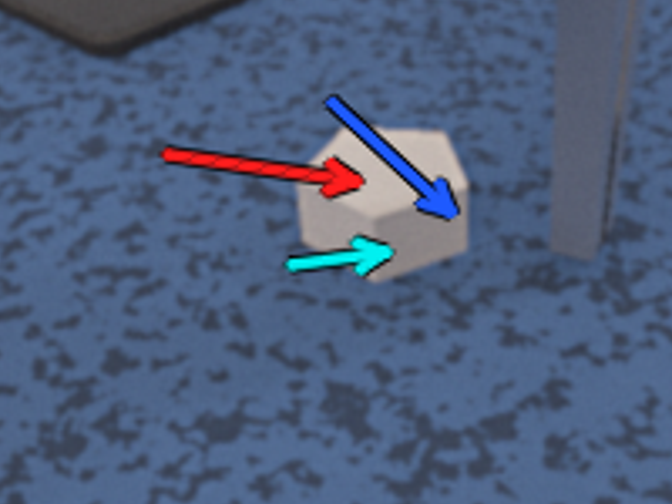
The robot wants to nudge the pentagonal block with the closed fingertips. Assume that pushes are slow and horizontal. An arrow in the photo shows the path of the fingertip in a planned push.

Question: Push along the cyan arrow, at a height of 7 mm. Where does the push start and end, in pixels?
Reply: From (291, 265) to (385, 252)

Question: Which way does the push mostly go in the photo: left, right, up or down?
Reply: right

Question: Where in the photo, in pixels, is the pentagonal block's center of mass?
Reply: (386, 199)

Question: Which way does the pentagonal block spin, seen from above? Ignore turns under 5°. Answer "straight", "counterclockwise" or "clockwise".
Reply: counterclockwise
